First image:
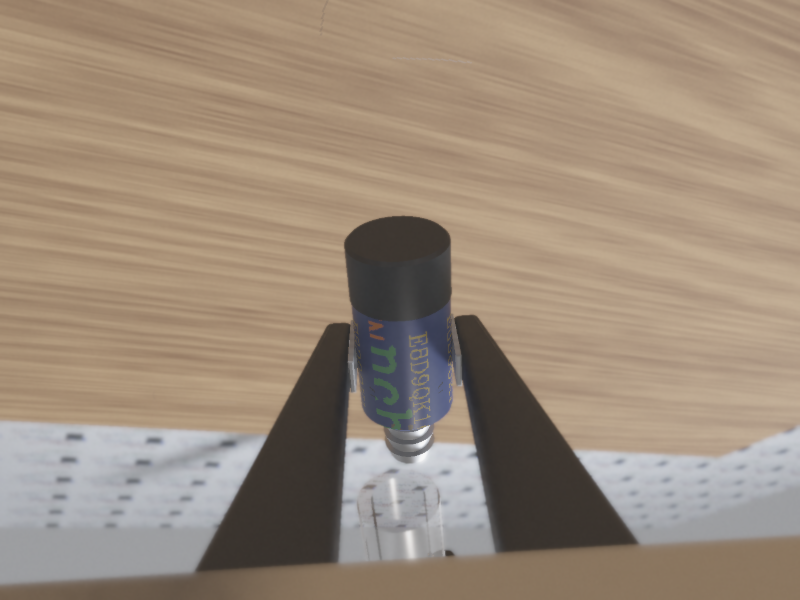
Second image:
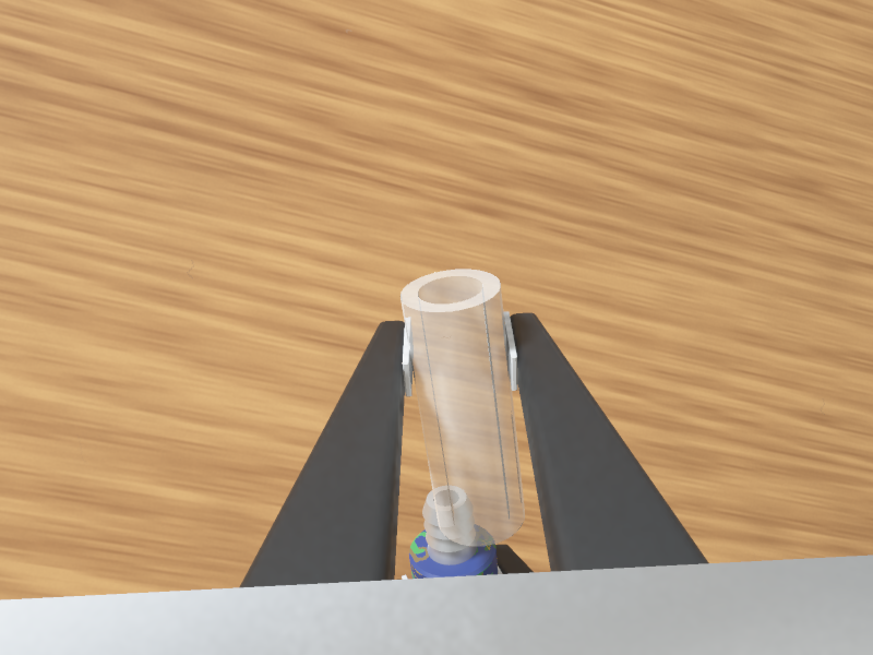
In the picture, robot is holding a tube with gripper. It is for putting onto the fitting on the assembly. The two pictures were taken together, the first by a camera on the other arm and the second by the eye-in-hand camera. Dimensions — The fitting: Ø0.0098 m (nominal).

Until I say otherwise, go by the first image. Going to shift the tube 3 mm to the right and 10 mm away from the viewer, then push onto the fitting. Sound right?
Yes. It's already straight, so go ahead.
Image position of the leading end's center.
[398, 498]
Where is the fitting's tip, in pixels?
[410, 450]
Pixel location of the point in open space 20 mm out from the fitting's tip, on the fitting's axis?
[414, 521]
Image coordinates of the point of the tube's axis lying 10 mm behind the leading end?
[402, 534]
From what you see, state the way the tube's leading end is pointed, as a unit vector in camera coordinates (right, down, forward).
[-0.08, -0.84, -0.54]
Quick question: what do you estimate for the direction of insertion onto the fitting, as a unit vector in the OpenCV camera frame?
[-0.05, -0.85, -0.53]
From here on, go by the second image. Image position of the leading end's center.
[481, 517]
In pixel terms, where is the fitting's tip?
[446, 497]
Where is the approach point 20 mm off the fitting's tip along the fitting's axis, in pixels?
[436, 408]
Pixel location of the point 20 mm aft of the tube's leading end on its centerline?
[468, 423]
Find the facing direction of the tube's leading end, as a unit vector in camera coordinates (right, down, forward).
[0.13, 0.89, 0.45]
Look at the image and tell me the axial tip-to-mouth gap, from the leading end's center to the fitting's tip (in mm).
2
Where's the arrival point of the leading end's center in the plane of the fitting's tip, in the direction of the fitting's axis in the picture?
[482, 526]
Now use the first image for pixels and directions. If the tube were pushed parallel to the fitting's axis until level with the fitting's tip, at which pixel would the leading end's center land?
[397, 490]
